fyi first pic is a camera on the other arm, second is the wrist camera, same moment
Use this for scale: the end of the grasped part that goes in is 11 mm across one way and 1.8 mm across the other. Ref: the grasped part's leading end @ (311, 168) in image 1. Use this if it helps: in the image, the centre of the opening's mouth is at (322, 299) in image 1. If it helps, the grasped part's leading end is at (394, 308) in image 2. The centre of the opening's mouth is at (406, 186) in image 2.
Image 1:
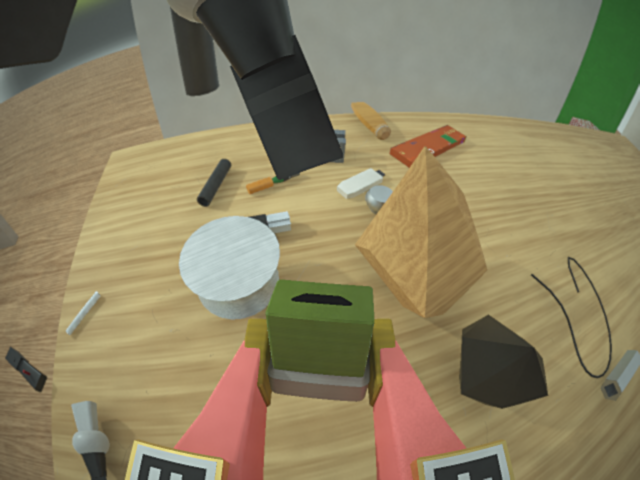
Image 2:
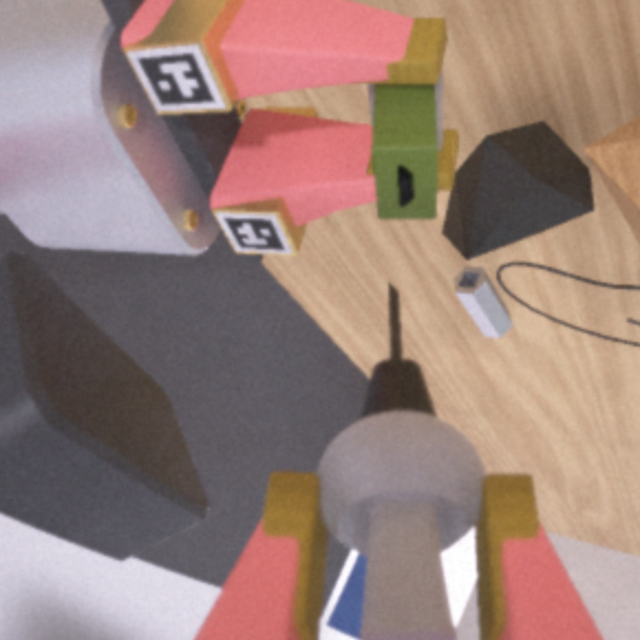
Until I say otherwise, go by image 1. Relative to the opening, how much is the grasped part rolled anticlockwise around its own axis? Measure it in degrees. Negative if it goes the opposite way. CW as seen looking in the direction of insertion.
-2
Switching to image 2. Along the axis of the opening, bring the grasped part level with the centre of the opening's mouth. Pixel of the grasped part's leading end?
(396, 179)
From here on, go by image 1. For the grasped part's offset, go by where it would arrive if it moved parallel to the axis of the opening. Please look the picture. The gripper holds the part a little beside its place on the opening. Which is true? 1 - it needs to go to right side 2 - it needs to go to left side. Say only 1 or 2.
1
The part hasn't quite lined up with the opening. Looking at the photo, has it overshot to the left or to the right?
It has overshot to the left.
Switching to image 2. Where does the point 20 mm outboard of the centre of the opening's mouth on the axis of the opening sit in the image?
(405, 278)
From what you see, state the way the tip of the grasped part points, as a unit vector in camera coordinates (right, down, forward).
[-0.03, -0.62, 0.79]
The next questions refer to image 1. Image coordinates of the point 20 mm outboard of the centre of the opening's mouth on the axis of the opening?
(324, 206)
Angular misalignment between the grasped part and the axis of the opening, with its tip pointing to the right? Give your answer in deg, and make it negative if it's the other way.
22
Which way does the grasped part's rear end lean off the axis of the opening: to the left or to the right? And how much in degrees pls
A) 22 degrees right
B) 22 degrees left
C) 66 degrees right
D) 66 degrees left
B
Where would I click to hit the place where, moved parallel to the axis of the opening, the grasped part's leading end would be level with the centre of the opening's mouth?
(310, 304)
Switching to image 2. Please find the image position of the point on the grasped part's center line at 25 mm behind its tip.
(398, 425)
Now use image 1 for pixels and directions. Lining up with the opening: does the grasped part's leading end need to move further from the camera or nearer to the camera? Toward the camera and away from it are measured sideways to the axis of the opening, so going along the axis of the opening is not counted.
further
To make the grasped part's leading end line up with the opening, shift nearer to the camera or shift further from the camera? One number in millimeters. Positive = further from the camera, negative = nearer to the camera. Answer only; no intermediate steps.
1.5
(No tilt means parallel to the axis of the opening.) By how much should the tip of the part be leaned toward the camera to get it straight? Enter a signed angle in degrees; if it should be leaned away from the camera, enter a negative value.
-6°
